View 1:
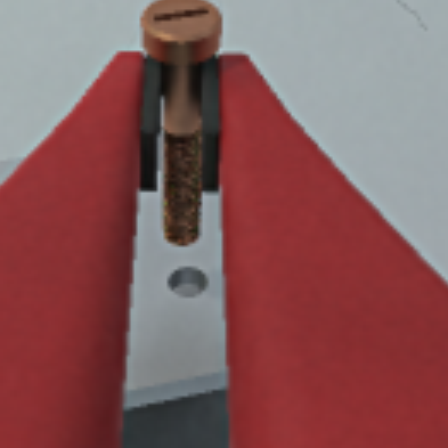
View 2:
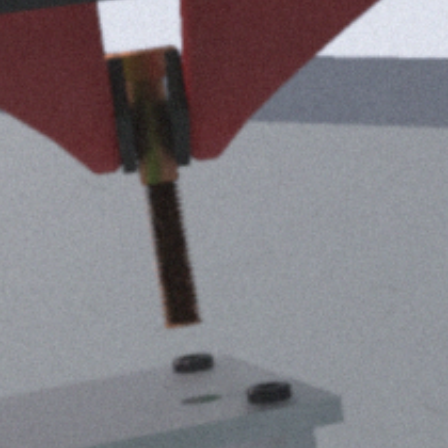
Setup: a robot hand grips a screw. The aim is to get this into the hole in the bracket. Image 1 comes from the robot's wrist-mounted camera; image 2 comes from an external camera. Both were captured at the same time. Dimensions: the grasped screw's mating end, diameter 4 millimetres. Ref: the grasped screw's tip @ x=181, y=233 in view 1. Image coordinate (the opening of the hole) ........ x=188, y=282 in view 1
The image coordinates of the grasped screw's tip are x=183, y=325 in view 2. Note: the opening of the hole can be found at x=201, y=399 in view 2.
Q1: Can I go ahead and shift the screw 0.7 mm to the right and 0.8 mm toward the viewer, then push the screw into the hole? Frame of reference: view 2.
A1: No. That move goes the wrong way. Swing the screw's back end 3° toward the viewer, pivoting on its tip. Move the screw 0.7 mm to the right and 0.8 mm away from the viewer. Then guide it straight in.
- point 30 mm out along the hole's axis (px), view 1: x=192, y=61
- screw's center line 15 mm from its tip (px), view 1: x=181, y=118
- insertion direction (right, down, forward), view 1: [-0.01, 0.83, 0.55]
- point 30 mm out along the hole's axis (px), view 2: x=157, y=101
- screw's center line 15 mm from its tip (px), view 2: x=159, y=175
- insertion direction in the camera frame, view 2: [0.13, 0.96, 0.25]
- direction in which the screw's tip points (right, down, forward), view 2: [0.14, 0.97, 0.20]
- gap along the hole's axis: 7.9 mm
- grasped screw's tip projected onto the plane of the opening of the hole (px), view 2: x=194, y=401
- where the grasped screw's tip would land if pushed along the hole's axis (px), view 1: x=181, y=287
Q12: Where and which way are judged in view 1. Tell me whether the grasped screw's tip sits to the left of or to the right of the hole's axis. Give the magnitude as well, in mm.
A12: 0.7 mm left
